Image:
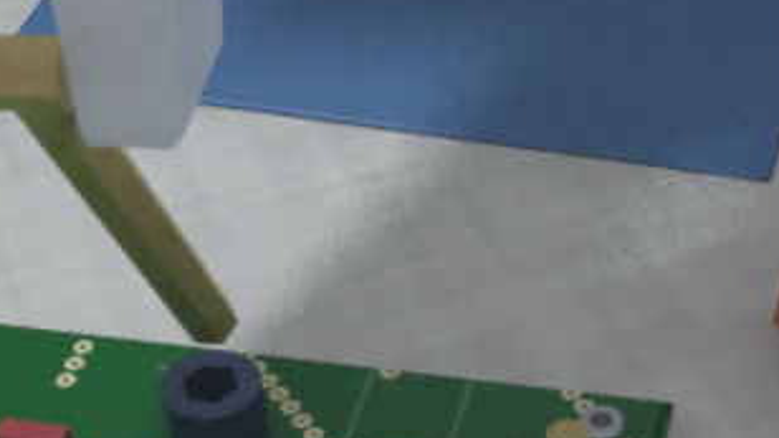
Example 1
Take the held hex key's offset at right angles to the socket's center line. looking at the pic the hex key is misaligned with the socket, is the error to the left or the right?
to the right

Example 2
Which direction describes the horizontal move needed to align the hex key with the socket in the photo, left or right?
Left

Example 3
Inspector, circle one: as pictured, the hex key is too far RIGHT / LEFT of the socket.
Right

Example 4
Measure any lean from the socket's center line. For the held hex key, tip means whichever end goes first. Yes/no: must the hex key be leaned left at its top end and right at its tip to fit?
no

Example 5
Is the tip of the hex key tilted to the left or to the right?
The tip is tilted to the right.

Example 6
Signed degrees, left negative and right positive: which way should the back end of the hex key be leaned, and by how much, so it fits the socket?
+10°

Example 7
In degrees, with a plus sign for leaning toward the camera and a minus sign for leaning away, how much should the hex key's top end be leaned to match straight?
-29°
